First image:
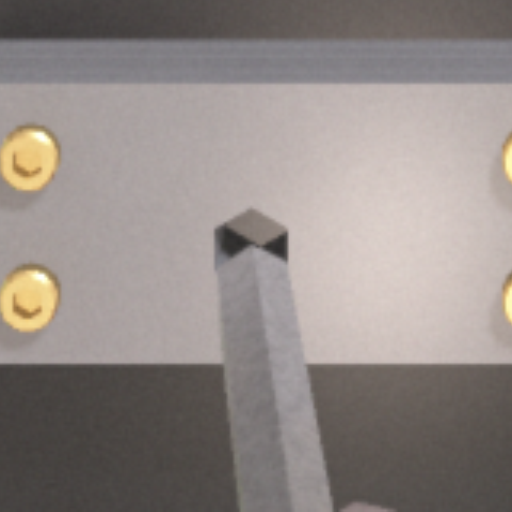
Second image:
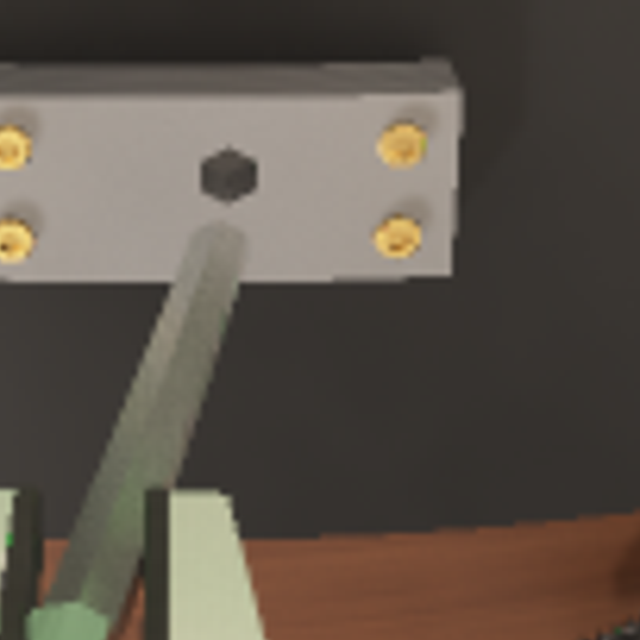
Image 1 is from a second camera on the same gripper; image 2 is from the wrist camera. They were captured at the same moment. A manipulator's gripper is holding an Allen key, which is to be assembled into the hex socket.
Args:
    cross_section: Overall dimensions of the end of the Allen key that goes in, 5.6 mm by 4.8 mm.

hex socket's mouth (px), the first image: (251, 250)
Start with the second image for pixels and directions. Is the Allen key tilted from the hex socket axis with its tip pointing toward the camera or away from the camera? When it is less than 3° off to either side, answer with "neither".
neither
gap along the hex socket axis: 9.1 mm
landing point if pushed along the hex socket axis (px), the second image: (218, 198)
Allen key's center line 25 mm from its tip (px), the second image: (168, 391)
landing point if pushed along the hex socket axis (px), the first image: (265, 216)
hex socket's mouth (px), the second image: (228, 176)
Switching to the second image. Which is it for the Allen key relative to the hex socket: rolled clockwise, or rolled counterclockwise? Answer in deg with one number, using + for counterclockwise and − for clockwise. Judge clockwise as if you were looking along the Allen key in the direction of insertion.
0
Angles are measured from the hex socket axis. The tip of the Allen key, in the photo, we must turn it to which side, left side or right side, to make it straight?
left
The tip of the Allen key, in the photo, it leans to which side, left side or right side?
right
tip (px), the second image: (220, 243)
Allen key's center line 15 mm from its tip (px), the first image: (271, 413)
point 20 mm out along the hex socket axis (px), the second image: (237, 280)
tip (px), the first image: (251, 282)
